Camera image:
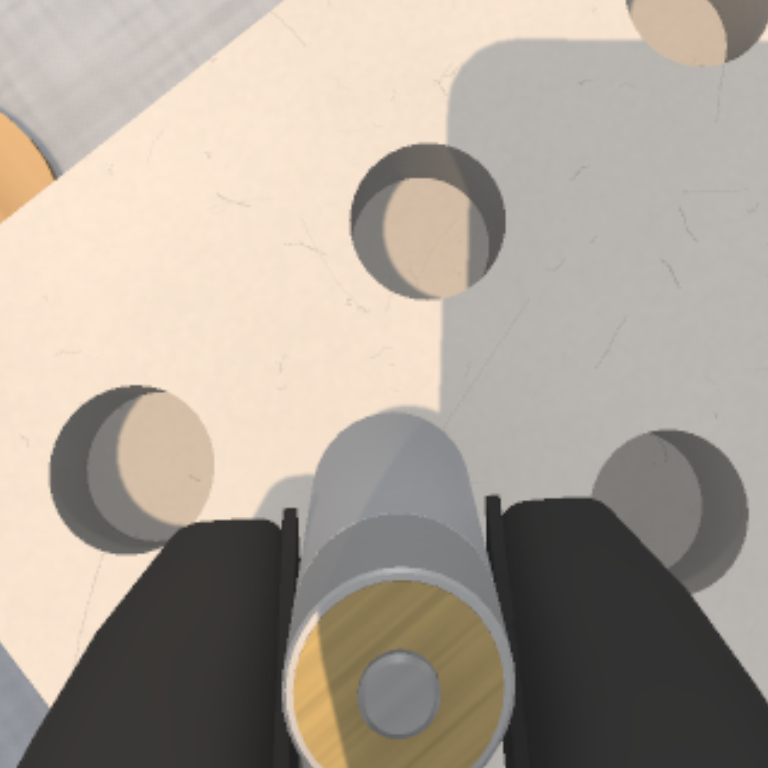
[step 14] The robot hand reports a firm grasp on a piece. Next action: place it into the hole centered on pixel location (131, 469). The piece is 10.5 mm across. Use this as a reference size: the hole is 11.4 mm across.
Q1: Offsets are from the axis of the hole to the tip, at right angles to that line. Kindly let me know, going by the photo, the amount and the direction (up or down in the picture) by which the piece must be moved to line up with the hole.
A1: Up, 1.3 mm

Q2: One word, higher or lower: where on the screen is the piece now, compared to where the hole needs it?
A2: lower

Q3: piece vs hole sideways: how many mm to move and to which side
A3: 18.0 mm, left

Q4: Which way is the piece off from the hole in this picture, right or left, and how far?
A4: Right, 18.0 mm

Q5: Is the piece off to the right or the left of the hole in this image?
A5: The right

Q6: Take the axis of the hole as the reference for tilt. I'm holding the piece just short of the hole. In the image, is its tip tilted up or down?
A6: Up

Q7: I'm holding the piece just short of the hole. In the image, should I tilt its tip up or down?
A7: Down
